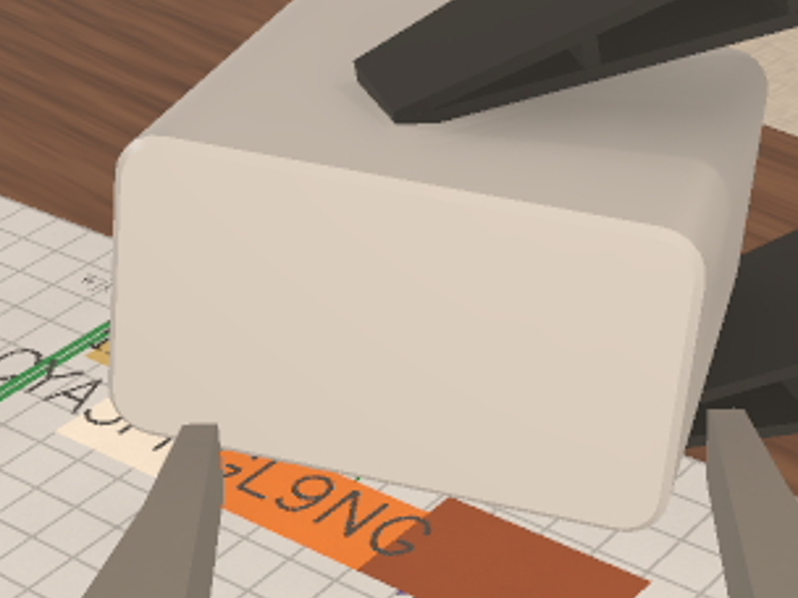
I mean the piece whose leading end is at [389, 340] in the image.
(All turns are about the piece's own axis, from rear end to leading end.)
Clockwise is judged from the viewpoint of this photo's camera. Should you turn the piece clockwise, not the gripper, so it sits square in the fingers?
no
